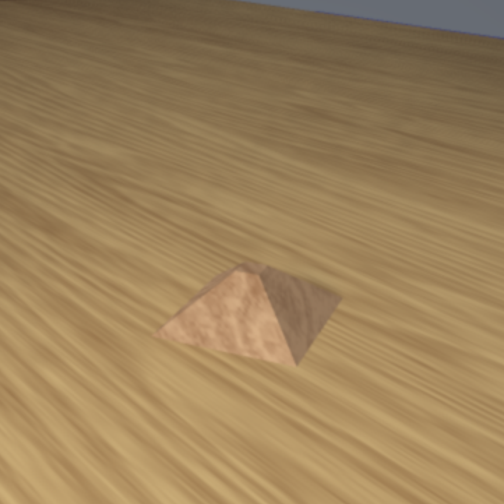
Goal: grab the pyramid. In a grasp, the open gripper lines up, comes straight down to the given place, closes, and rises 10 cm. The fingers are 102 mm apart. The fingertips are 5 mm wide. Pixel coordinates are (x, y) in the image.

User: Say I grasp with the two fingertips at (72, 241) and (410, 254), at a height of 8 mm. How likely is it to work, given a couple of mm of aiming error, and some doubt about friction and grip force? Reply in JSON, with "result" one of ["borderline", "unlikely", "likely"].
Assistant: {"result": "unlikely"}
